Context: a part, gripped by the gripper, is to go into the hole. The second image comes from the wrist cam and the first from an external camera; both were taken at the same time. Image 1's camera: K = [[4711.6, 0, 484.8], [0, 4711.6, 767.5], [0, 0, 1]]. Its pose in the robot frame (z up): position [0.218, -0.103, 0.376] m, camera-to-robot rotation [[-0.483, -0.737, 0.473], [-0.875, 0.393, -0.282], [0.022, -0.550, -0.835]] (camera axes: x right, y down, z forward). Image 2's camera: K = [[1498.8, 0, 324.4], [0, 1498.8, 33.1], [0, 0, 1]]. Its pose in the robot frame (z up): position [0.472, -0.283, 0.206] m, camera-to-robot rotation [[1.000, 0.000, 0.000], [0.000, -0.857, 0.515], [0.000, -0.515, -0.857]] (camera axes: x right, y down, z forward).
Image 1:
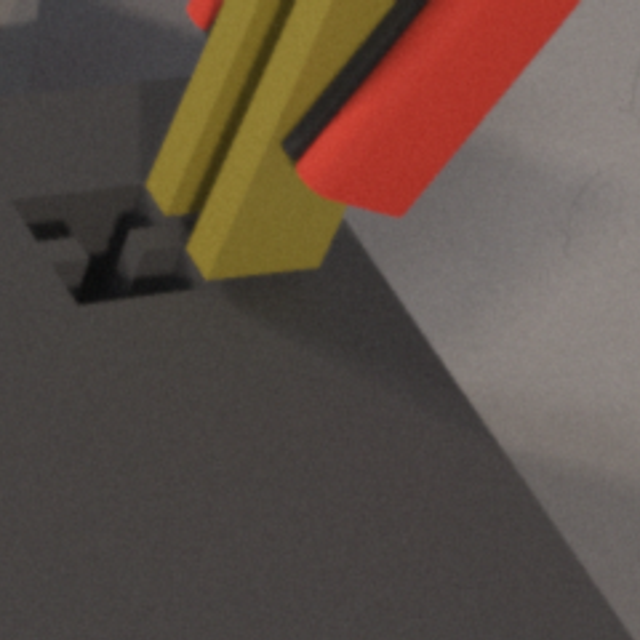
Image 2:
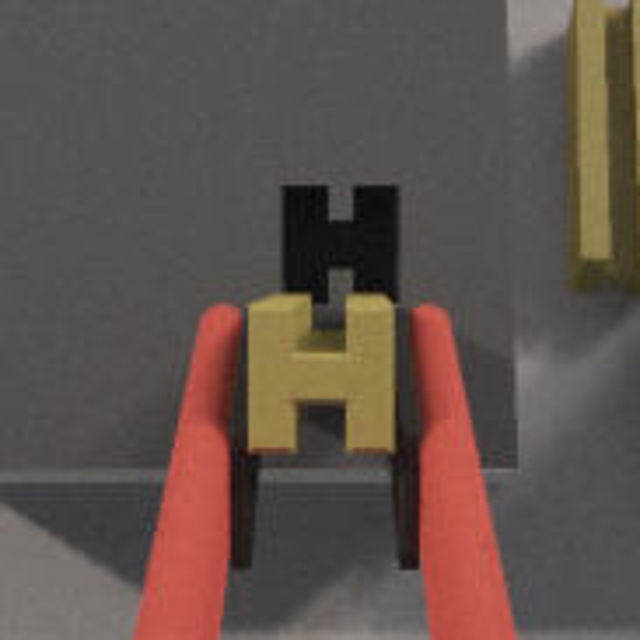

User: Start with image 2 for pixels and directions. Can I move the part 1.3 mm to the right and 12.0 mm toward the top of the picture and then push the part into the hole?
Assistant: Yes. It's already straight, so go ahead.

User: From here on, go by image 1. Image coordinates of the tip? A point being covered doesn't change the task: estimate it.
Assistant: (230, 230)

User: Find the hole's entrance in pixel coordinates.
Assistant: (110, 244)

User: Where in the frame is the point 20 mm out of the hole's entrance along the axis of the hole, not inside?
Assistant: (171, 79)

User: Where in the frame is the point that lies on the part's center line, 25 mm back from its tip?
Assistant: (321, 27)

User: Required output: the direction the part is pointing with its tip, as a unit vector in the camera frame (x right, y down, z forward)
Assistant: [-0.36, 0.64, 0.68]

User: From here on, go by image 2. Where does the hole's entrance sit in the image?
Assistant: (340, 244)

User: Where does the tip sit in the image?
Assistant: (329, 349)

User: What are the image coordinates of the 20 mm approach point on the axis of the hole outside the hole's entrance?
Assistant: (342, 235)

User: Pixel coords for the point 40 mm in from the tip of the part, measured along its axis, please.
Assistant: (321, 374)

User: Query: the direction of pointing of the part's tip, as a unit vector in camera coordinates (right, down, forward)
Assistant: [0.02, 0.15, 0.99]

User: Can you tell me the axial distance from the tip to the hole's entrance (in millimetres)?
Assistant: 1.0 mm

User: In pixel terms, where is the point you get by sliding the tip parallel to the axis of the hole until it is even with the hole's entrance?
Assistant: (329, 349)

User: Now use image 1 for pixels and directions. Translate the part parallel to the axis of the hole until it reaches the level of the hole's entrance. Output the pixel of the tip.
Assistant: (227, 238)

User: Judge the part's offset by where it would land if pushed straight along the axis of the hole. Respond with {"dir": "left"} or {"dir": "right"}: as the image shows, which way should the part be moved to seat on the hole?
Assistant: {"dir": "left"}

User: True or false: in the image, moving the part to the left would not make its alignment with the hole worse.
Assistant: True
